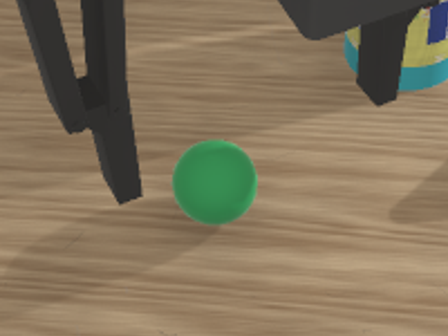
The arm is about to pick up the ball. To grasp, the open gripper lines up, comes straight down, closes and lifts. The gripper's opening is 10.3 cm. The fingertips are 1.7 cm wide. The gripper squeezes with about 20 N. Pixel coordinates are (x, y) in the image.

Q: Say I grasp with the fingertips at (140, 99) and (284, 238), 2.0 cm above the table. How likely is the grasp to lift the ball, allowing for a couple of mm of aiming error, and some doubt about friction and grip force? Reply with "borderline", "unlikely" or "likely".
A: likely
